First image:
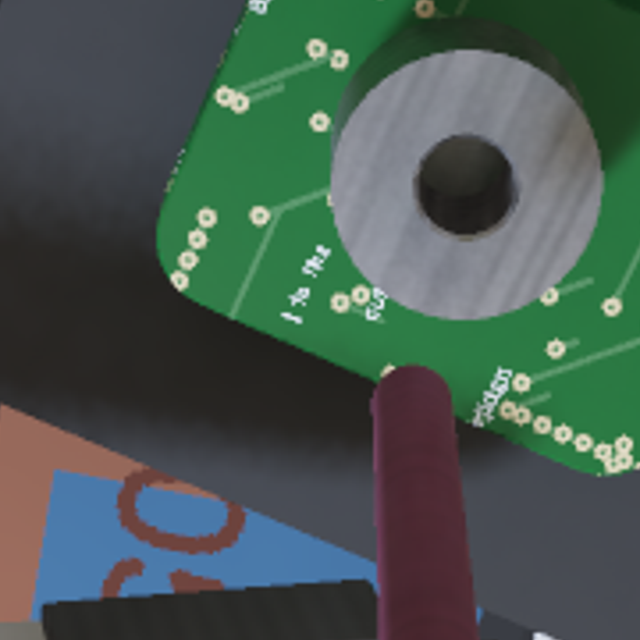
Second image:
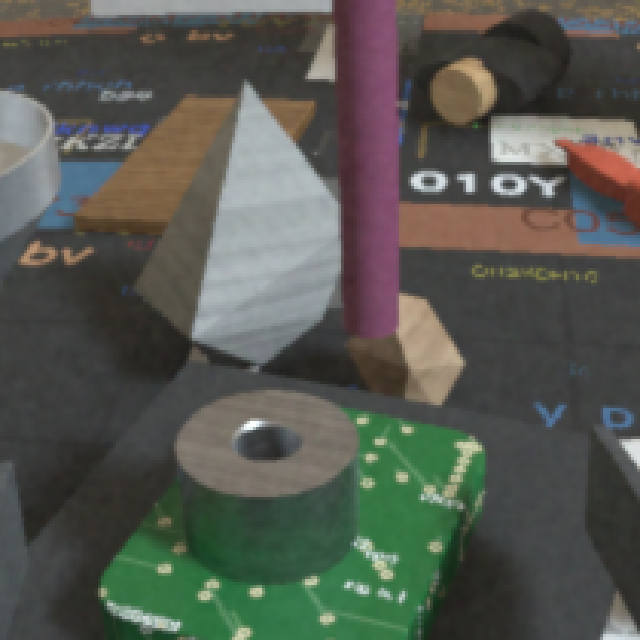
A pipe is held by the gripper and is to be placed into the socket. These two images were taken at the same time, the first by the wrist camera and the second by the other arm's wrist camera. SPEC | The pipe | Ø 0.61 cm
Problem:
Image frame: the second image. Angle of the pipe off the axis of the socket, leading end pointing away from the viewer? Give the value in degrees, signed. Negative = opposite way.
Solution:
0.0
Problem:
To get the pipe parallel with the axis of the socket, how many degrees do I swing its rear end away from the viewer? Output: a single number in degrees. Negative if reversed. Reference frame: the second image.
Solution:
0.0
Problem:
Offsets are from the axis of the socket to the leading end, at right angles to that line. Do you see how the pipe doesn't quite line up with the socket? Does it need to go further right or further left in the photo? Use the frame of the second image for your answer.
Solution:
It needs to go further left.
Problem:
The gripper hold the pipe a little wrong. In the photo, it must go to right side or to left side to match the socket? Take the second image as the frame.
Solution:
Left side
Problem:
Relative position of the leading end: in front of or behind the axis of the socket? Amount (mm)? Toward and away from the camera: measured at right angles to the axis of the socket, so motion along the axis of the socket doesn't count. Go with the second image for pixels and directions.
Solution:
4.0 mm in front
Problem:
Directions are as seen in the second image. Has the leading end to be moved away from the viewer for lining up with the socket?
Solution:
yes
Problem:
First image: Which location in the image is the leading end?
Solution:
(412, 403)
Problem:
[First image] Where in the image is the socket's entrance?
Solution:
(466, 188)
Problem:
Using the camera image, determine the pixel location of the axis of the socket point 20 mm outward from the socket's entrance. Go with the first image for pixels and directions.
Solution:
(477, 257)
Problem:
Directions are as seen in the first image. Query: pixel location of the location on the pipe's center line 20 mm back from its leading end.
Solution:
(418, 496)
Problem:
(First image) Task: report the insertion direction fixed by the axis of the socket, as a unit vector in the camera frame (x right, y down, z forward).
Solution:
[0.00, -0.45, 0.89]
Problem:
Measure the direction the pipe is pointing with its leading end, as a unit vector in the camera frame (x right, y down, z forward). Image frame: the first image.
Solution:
[0.00, -0.45, 0.89]
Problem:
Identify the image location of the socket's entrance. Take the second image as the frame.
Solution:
(266, 440)
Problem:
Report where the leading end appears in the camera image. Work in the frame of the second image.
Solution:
(370, 324)
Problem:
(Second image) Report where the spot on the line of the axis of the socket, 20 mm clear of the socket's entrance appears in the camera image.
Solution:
(257, 292)
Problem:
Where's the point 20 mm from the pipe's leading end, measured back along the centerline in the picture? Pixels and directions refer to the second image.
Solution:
(368, 151)
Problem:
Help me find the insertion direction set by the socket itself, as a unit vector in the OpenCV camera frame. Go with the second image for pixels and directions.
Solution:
[0.08, 0.82, 0.56]
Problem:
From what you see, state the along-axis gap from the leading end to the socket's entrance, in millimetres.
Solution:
17.8
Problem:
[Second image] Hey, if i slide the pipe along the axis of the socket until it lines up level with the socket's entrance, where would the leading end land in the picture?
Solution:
(370, 457)
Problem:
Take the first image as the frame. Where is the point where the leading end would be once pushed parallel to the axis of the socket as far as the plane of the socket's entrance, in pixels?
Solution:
(406, 332)
